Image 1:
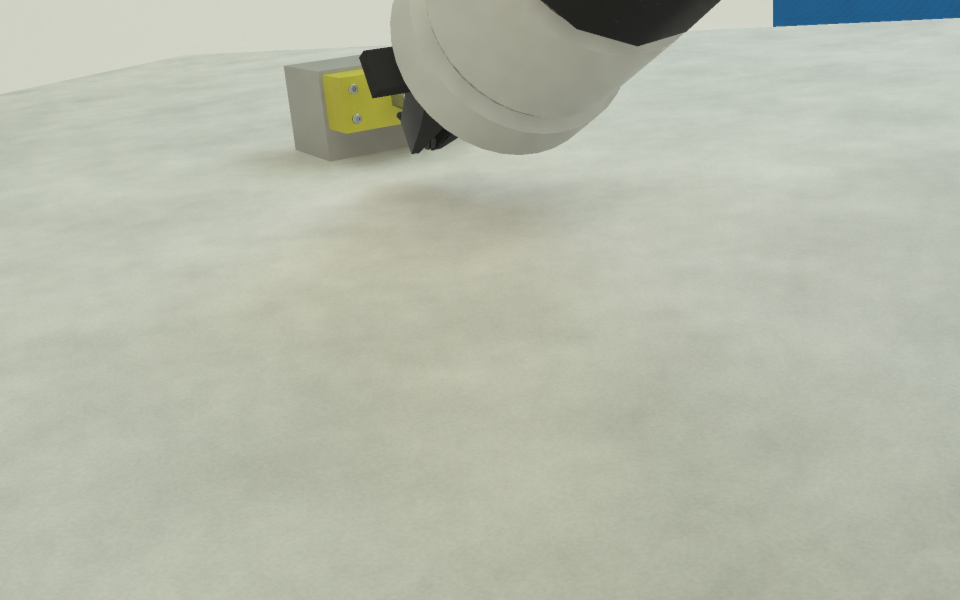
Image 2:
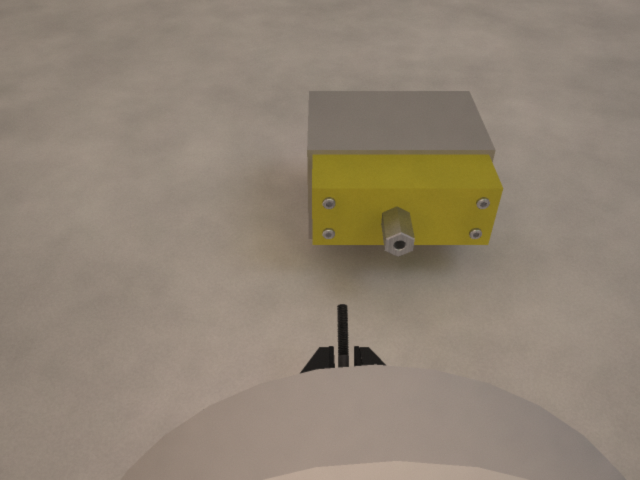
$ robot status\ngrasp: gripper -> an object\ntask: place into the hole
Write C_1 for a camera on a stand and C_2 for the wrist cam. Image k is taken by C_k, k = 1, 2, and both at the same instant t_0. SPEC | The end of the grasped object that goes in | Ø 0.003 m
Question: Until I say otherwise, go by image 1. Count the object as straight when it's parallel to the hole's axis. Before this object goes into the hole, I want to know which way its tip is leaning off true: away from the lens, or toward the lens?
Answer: Toward the lens
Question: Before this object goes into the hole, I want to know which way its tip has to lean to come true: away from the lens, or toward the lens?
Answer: Away from the lens
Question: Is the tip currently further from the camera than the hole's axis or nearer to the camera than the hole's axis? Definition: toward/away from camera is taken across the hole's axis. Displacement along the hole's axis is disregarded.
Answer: nearer
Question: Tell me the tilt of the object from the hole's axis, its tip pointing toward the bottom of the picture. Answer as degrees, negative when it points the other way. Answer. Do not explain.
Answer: -18
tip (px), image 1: (399, 114)
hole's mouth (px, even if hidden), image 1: (414, 100)
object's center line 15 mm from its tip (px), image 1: (416, 130)
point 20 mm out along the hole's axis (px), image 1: (435, 104)
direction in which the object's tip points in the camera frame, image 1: [-0.49, -0.53, 0.69]
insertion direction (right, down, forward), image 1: [-0.49, -0.23, 0.84]
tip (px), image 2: (342, 305)
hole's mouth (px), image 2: (399, 245)
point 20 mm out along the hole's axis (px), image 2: (407, 292)
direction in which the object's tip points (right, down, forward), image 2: [0.00, -0.87, 0.50]
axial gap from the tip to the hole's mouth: 24.2 mm
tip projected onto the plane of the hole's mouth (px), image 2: (340, 248)
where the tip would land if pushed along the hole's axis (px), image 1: (374, 109)
